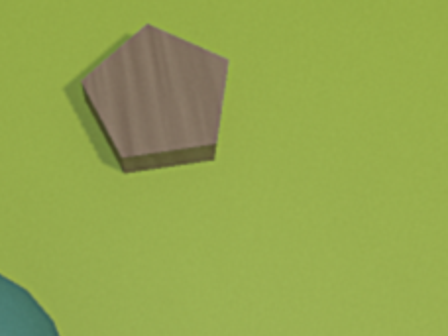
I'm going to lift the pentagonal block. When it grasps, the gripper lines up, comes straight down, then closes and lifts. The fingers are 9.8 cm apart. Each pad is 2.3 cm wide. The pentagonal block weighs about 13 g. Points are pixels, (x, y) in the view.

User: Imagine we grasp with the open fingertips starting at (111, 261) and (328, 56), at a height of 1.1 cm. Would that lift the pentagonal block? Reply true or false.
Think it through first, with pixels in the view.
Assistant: Way in: clear.
The fingers overlap it by 0.3 cm from their tips.
They meet a corner or a slope.
That's too steep for friction to hold.
Answer: false
